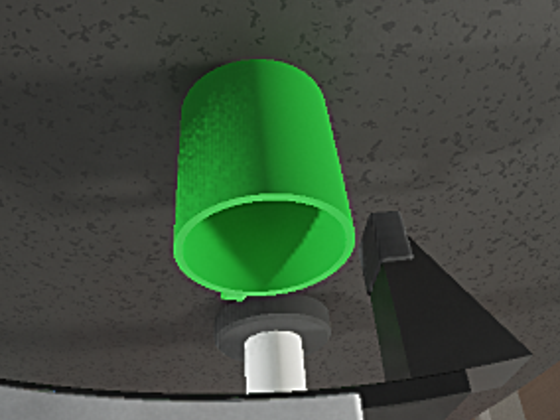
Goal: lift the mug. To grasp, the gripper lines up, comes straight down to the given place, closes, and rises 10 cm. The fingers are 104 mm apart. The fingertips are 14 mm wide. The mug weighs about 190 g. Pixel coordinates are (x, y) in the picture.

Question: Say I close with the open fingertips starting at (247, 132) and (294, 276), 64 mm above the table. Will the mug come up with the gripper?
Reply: Yes.
